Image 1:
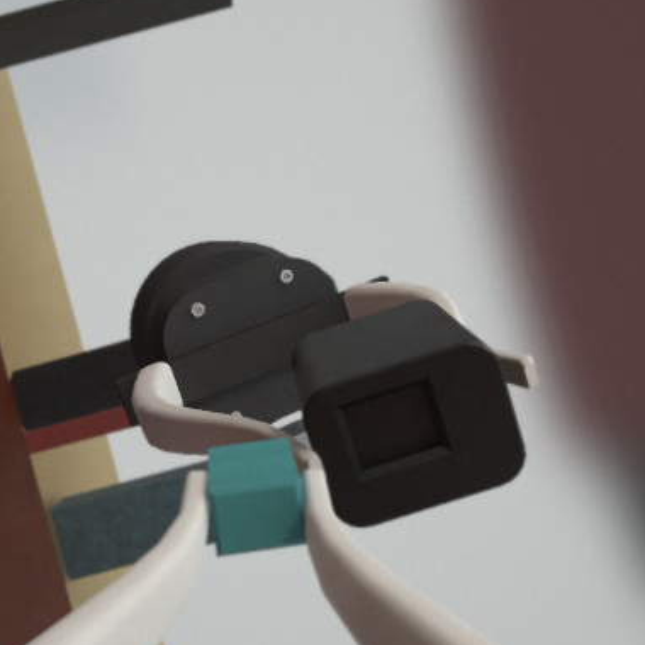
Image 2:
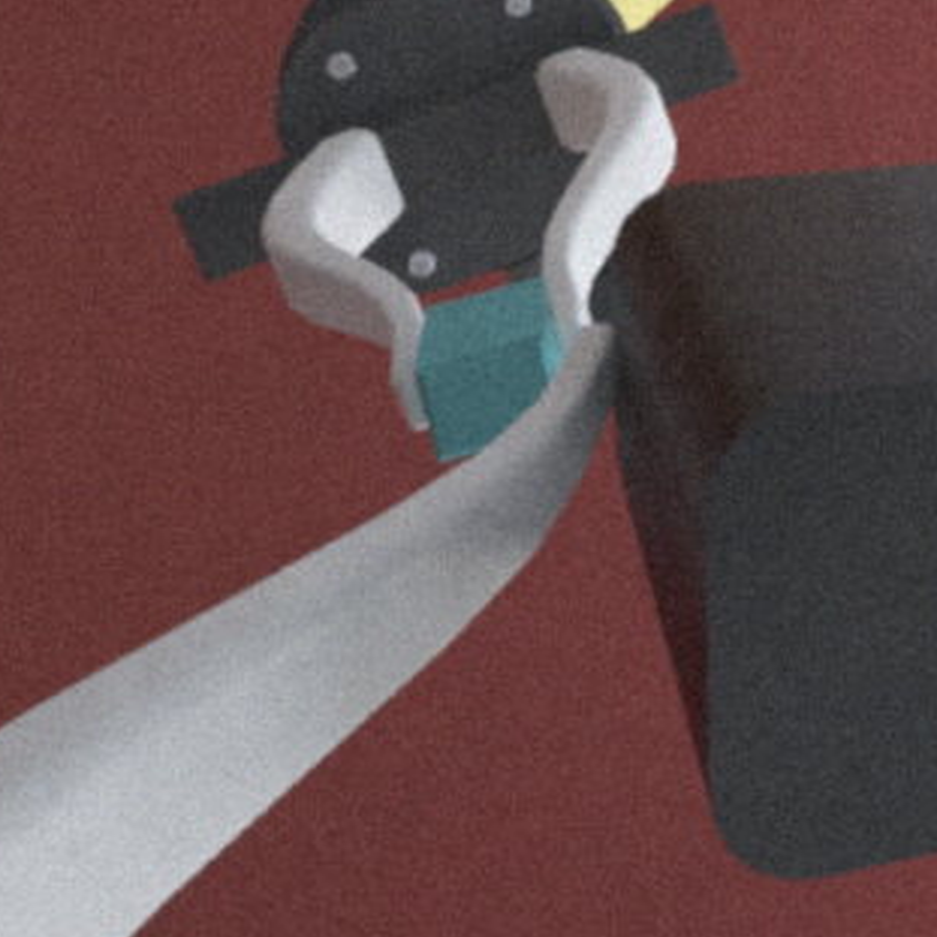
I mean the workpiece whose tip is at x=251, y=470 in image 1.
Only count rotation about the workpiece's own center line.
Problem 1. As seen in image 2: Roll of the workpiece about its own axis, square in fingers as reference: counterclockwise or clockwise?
clockwise
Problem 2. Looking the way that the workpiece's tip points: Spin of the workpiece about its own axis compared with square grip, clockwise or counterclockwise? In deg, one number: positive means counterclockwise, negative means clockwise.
+7
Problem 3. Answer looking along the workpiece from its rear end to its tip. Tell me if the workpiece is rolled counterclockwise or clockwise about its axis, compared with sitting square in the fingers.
counterclockwise
